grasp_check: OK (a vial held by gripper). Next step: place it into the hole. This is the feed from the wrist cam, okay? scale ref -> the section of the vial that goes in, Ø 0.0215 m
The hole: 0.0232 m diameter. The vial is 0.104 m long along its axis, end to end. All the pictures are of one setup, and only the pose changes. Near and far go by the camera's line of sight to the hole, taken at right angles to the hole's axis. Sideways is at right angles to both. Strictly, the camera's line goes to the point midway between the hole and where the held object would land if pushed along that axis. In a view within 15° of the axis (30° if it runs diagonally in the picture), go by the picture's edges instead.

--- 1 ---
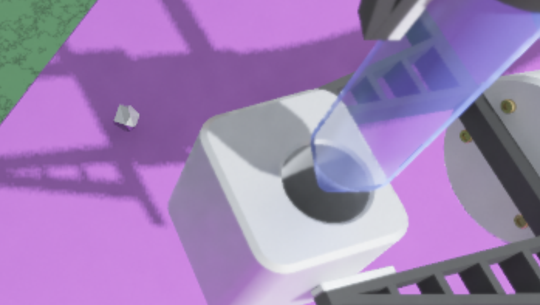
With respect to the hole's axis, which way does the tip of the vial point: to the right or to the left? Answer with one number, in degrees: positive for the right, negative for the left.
0
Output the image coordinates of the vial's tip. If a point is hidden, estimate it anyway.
(327, 182)

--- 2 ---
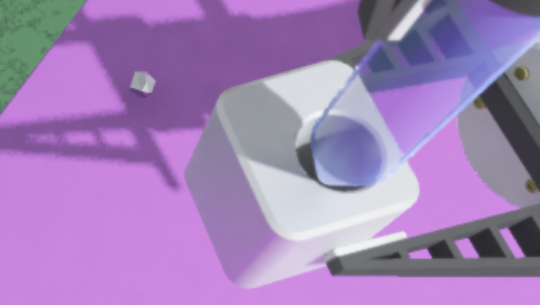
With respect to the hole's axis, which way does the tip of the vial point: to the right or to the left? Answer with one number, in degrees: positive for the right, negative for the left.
-1
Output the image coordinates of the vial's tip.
(327, 175)

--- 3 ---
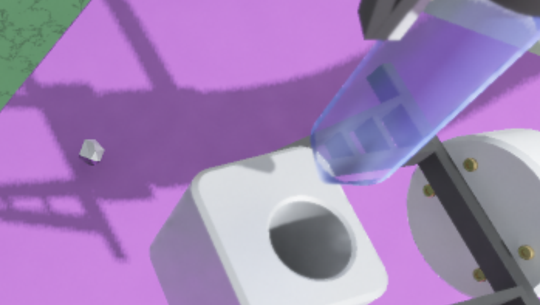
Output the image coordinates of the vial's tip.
(327, 175)

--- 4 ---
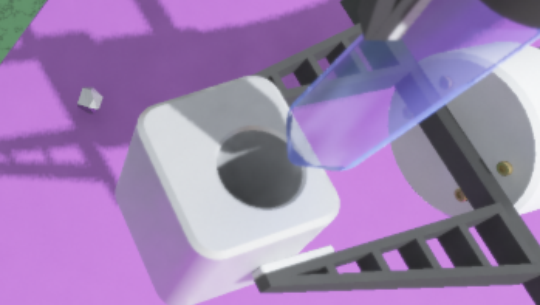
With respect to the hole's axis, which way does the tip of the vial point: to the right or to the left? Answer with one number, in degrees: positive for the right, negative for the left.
-4
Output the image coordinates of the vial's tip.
(297, 156)

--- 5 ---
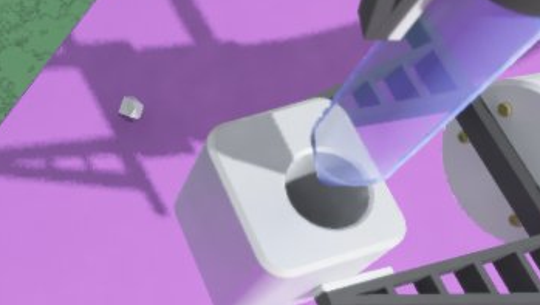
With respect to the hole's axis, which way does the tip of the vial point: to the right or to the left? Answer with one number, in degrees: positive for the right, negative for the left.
0
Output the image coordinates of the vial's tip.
(327, 175)

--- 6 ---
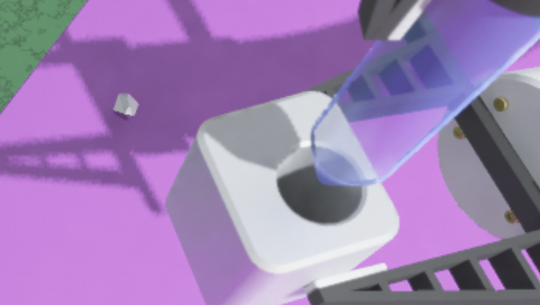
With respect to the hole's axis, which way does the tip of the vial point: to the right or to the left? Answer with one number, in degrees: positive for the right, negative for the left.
0
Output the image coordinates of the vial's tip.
(326, 175)

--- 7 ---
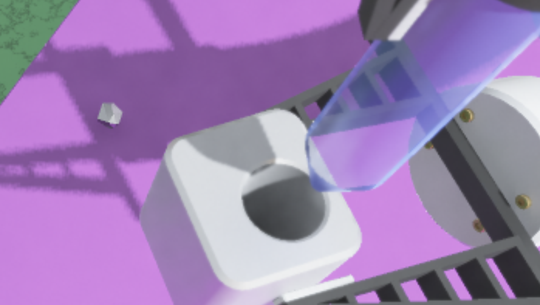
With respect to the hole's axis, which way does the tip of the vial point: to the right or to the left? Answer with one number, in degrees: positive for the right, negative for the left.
-2
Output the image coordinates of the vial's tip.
(320, 183)

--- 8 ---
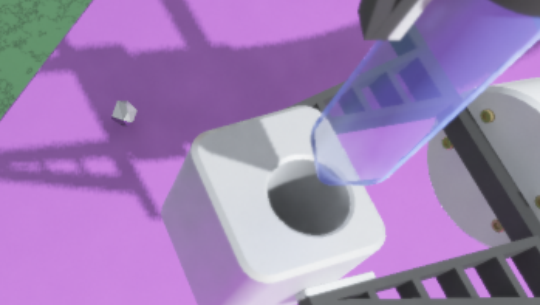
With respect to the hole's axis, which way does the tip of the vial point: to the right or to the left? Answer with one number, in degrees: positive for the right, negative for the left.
0
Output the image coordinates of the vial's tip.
(327, 175)
